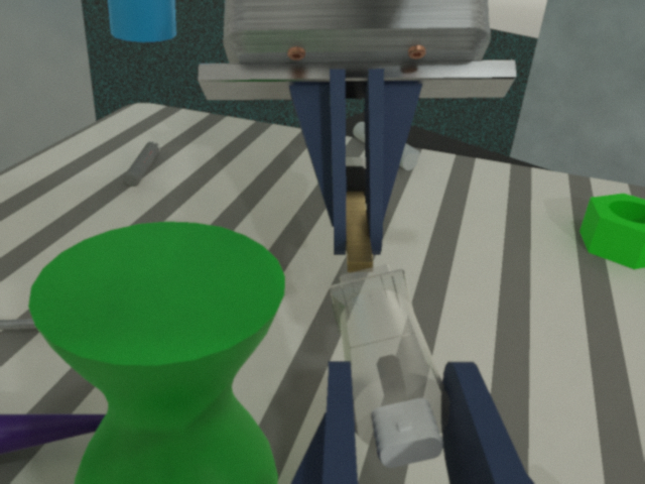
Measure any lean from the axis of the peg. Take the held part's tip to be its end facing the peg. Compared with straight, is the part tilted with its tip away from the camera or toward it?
It's tilted with its tip away from the camera.
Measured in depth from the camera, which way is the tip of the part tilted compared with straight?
Away from the camera
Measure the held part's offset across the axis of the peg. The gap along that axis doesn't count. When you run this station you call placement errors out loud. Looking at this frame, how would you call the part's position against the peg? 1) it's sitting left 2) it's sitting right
2
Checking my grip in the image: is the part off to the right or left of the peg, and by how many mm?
Right, 1.3 mm
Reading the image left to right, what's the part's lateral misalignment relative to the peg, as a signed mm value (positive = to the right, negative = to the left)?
+1.3 mm
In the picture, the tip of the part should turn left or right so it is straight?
right
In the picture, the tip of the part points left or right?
left
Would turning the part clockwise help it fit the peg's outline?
Yes.
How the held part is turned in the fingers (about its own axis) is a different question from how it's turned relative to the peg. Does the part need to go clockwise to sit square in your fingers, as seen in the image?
Yes
